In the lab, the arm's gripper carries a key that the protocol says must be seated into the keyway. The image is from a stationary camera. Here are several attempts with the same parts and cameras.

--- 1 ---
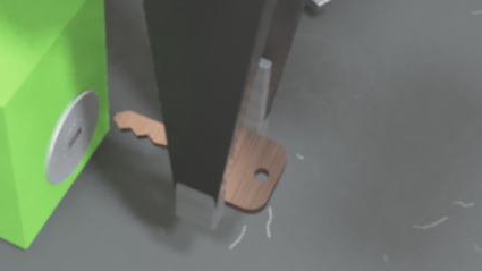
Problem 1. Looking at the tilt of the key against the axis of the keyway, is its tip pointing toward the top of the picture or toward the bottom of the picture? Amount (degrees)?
1° down
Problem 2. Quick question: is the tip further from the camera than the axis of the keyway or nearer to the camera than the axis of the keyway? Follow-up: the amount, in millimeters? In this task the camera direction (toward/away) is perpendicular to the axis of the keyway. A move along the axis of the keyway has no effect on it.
5.2 mm nearer

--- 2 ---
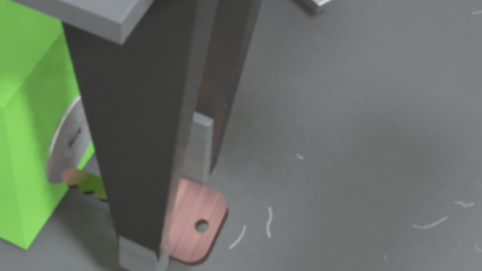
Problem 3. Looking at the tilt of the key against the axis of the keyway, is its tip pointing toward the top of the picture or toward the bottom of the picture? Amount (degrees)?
3° down
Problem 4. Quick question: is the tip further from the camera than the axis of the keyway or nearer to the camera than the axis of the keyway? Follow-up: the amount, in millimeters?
2.6 mm nearer
